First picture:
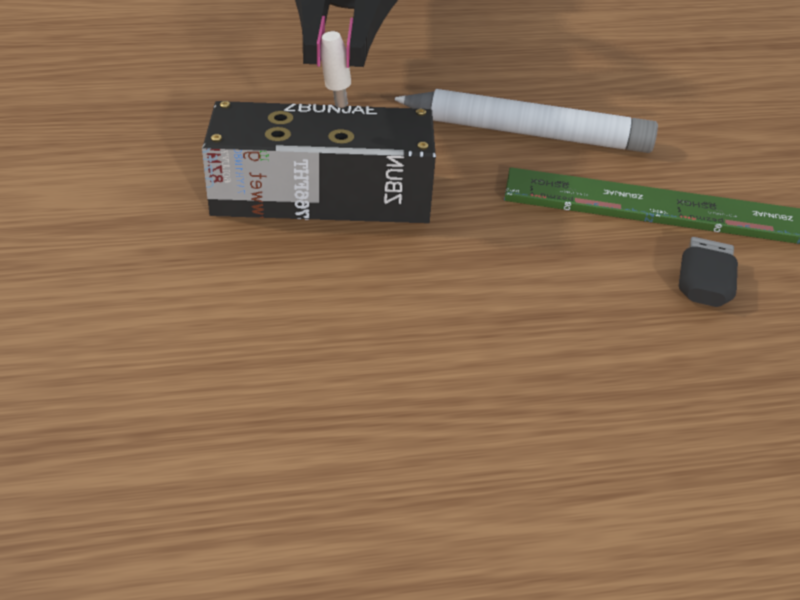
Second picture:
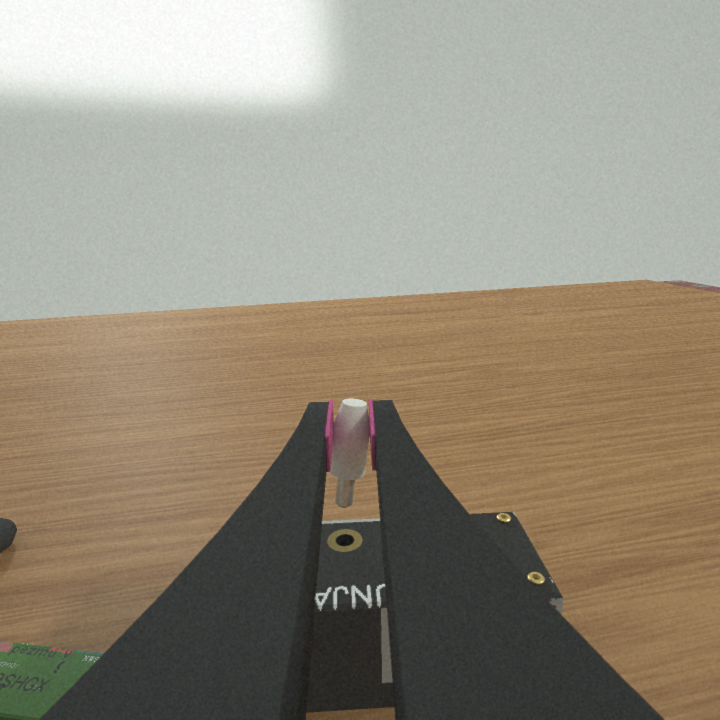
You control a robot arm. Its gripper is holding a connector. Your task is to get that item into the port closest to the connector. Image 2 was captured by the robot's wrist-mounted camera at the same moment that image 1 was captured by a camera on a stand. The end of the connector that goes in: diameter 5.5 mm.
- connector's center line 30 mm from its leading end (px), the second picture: (353, 411)
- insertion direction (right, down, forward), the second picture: [0.03, 0.95, 0.30]
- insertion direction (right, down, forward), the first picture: [-0.04, 0.75, 0.66]
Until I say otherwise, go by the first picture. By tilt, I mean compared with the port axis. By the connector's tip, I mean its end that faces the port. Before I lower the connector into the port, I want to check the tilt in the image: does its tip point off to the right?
Yes
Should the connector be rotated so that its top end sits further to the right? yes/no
yes
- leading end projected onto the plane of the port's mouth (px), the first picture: (341, 134)
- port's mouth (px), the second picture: (344, 540)
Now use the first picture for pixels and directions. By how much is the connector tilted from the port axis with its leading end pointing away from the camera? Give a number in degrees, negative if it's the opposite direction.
4
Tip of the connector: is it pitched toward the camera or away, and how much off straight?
Away, 4°
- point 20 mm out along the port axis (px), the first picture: (341, 95)
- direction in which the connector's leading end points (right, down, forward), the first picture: [0.09, 0.70, 0.71]
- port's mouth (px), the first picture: (341, 136)
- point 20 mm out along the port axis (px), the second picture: (342, 484)
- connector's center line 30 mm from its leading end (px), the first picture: (332, 42)
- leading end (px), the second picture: (343, 504)
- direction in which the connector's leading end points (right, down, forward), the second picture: [-0.11, 0.97, 0.23]
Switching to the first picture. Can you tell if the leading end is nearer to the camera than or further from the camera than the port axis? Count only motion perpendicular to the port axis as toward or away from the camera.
further
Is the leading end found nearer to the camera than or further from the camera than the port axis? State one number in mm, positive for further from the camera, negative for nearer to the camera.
1.7
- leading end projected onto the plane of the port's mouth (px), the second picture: (345, 543)
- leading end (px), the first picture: (341, 105)
